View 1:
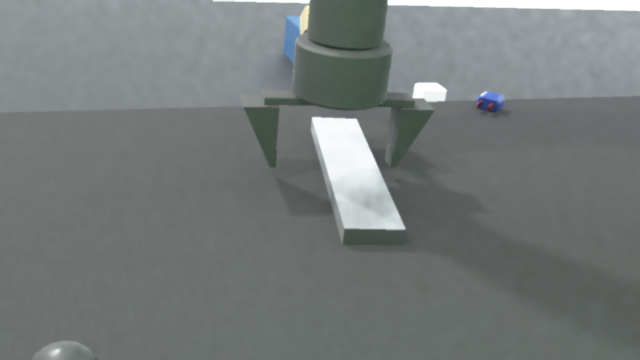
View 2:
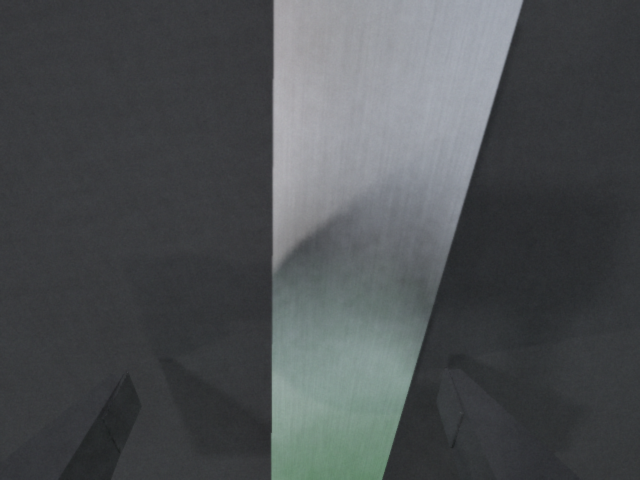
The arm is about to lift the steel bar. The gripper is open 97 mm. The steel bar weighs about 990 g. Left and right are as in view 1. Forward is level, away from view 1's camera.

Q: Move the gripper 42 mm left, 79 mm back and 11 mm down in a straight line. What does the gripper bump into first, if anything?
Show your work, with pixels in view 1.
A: Path of the gripper's tip: (331, 164) to (275, 217)
Height above the table: 14 mm to 2 mm
After 16 mm, a finger hits the steel bar at (377, 166).
Answer: The steel bar
